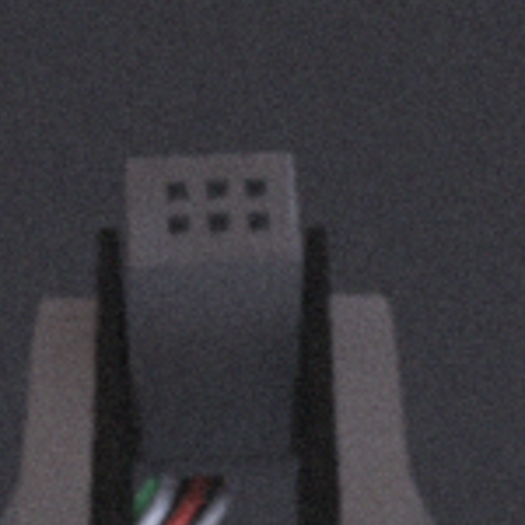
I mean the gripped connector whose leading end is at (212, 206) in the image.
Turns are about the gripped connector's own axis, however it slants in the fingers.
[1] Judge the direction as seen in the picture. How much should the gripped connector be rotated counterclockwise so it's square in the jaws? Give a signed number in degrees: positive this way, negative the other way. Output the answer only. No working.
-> -2
